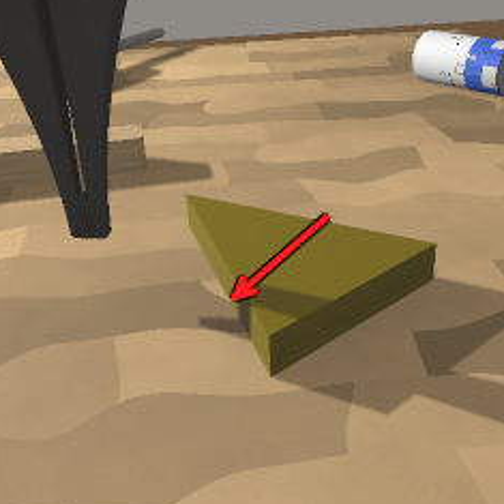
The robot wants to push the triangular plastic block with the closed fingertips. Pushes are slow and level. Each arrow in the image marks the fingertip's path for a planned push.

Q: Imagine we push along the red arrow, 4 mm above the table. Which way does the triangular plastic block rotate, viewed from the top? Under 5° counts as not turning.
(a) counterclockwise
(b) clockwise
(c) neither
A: a
